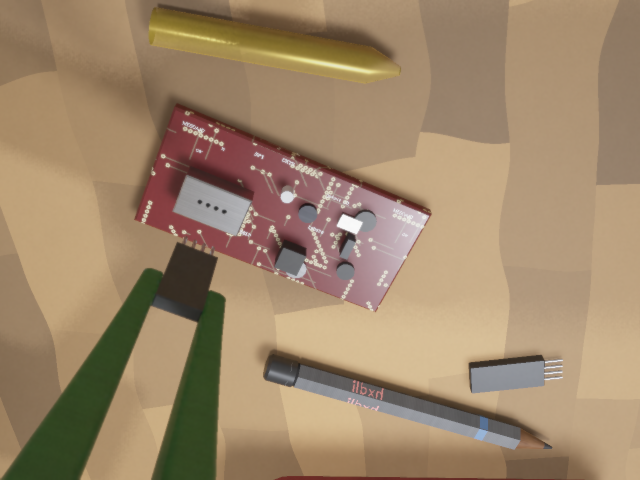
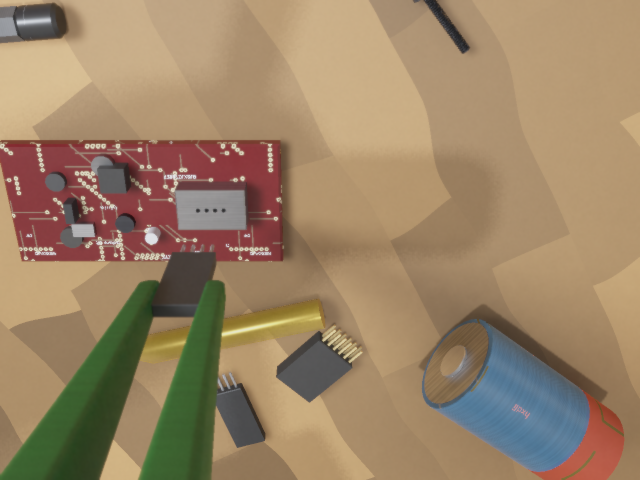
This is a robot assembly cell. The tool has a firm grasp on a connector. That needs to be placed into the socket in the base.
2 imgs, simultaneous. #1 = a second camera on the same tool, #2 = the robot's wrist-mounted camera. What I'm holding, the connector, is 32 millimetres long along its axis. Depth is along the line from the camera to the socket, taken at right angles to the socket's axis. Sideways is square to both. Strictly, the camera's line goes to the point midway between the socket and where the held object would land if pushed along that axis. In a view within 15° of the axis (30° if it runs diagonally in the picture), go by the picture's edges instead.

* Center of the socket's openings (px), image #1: (212, 207)
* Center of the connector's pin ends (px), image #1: (199, 242)
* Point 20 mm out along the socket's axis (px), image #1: (201, 237)
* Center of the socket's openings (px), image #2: (210, 210)
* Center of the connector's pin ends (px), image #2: (198, 246)
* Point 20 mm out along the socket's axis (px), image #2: (200, 241)
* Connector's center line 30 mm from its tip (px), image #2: (178, 305)
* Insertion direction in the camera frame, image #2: [0.00, -0.45, 0.89]
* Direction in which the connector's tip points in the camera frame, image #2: [0.00, -0.45, 0.89]
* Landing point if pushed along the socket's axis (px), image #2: (210, 210)
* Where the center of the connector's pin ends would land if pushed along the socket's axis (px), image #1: (211, 207)
